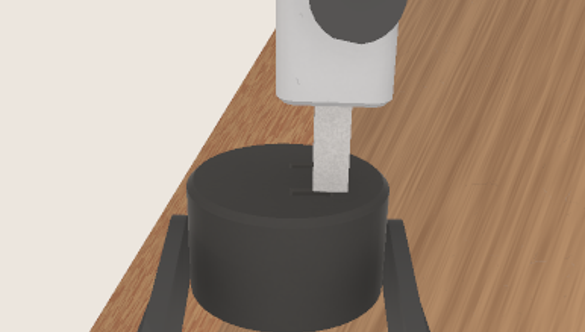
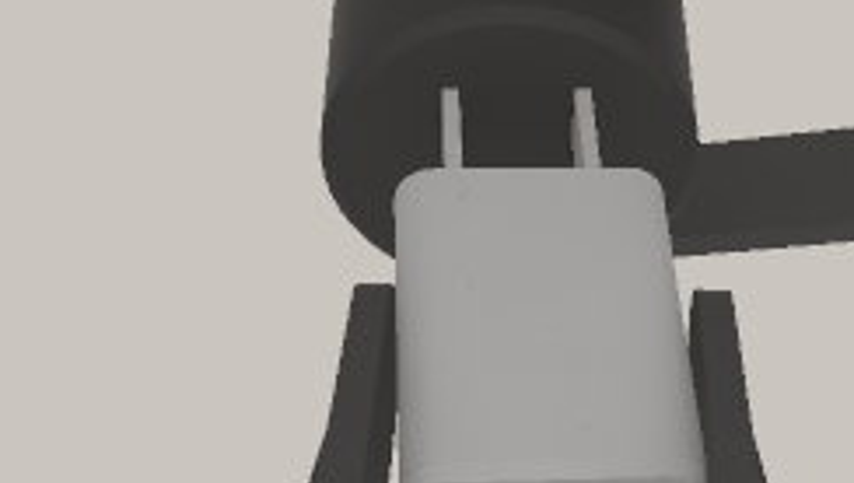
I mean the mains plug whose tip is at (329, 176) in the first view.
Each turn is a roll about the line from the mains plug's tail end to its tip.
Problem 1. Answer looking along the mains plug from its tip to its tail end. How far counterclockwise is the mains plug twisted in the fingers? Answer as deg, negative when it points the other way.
2
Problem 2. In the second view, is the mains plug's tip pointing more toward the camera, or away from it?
away
